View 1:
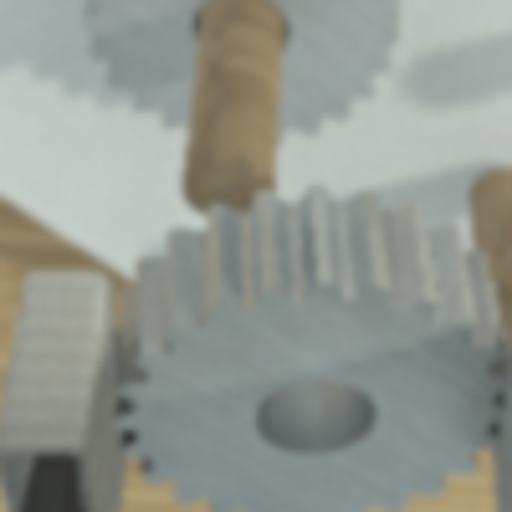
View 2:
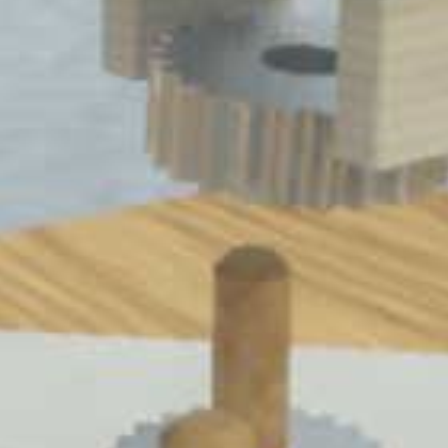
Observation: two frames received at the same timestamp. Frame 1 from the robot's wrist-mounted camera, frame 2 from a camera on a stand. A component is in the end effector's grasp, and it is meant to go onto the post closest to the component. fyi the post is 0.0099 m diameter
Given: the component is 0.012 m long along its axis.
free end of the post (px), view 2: [253, 253]
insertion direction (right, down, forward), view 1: [0.01, -0.73, 0.68]
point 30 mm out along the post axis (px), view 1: [208, 437]
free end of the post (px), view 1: [227, 202]
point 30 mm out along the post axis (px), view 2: [258, 18]

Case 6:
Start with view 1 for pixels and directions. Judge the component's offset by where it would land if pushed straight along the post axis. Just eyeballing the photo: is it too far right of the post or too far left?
It's too far right.

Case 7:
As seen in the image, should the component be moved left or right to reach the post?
Left
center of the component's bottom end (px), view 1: [308, 321]
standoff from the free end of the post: 15.4 mm
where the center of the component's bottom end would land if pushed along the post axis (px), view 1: [311, 209]
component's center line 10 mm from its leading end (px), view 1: [314, 403]
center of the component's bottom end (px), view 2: [298, 153]
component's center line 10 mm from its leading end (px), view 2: [305, 74]
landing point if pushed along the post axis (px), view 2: [295, 274]
